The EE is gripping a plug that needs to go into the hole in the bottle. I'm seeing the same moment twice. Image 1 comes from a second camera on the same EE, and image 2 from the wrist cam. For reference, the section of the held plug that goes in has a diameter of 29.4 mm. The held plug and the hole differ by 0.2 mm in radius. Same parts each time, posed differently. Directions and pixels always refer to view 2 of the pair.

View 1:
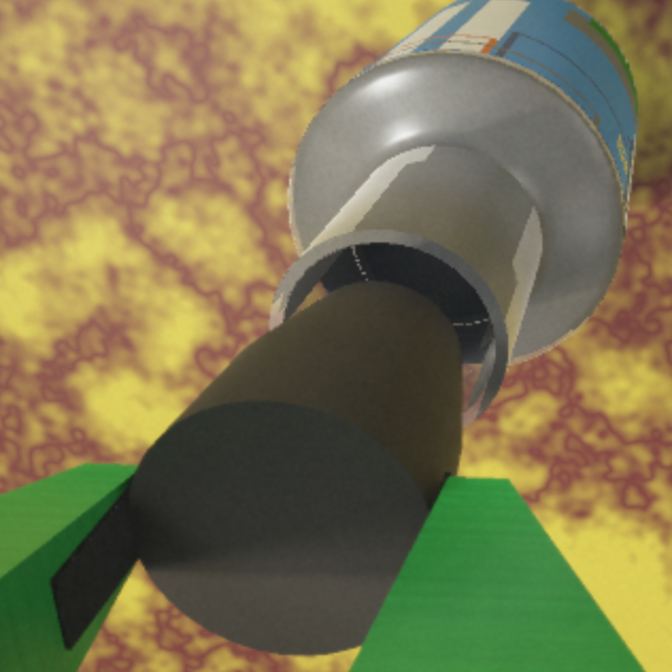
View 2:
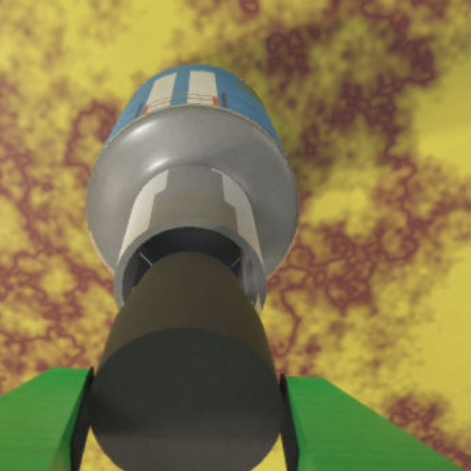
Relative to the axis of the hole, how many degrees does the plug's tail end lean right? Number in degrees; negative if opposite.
0

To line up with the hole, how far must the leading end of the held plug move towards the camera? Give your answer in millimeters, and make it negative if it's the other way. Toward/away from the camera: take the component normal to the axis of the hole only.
0

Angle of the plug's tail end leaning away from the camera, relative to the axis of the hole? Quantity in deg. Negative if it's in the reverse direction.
0

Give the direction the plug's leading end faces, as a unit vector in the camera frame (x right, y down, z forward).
[0.02, -0.37, 0.93]

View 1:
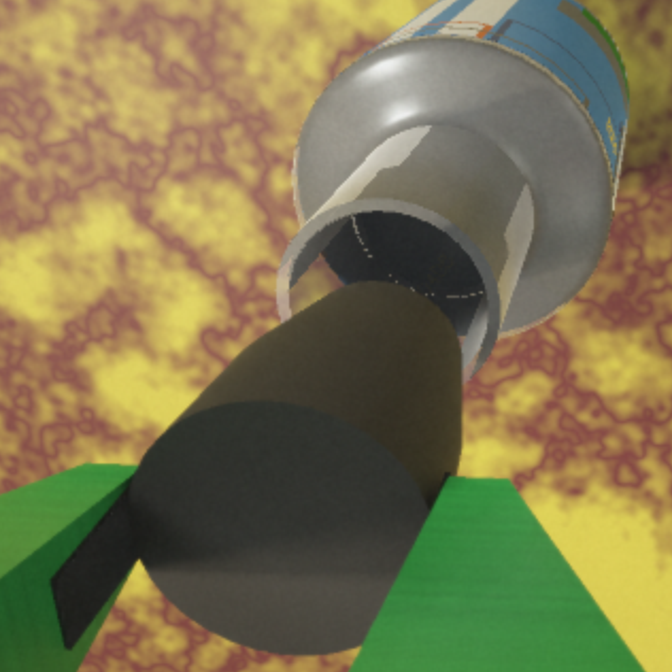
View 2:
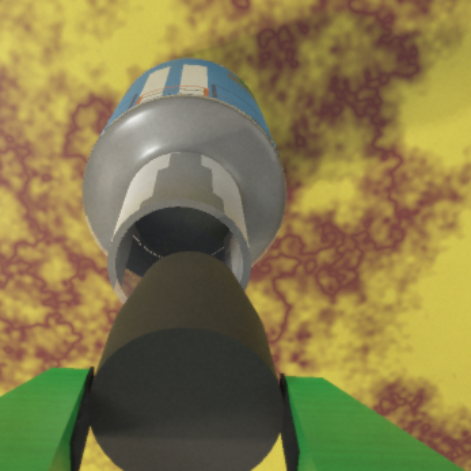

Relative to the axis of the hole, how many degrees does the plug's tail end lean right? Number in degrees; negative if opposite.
0

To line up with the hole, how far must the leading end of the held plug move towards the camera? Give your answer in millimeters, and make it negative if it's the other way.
+1

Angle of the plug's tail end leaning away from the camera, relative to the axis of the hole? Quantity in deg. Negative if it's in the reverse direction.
0

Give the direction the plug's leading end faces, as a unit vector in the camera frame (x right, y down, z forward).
[0.02, -0.37, 0.93]

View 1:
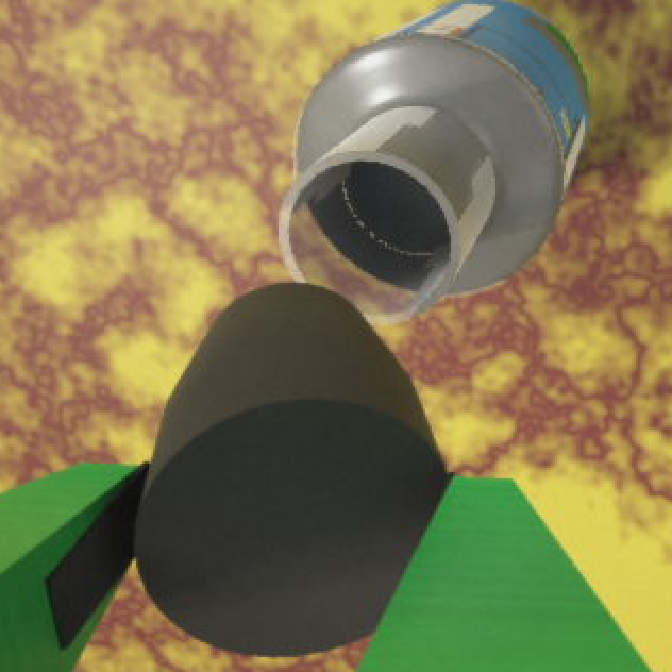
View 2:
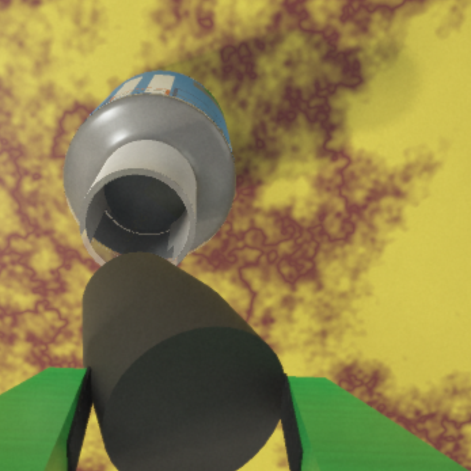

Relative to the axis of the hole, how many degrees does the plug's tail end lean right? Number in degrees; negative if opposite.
+20

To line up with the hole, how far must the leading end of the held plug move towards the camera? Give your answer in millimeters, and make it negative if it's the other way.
-2

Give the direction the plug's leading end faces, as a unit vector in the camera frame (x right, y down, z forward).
[-0.32, -0.37, 0.87]
